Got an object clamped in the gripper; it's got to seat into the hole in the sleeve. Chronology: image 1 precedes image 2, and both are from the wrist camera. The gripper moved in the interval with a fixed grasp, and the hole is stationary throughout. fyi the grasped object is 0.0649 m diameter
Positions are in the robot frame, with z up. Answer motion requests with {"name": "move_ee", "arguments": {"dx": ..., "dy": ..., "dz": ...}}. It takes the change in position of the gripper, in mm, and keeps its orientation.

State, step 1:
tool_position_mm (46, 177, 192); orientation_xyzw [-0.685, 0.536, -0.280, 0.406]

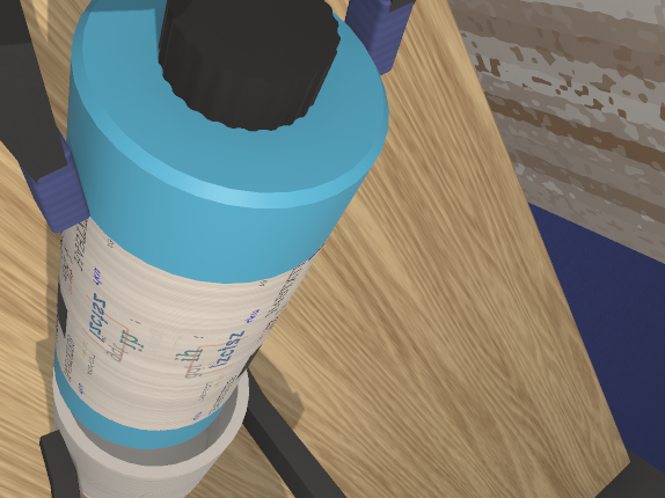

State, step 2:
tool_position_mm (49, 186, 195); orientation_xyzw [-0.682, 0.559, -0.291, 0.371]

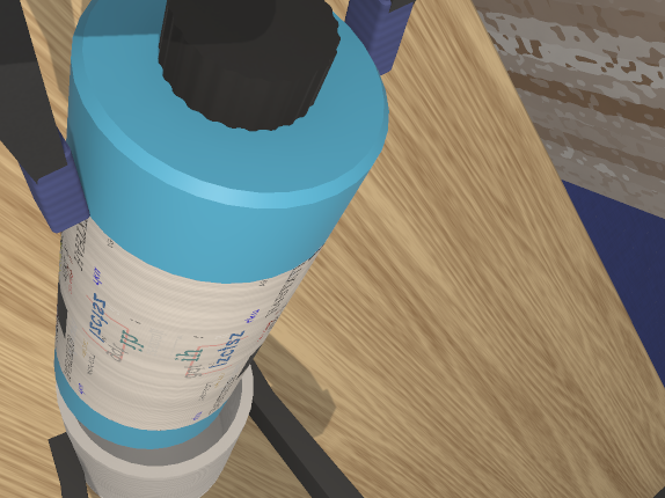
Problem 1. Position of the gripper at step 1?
(46, 177, 192)
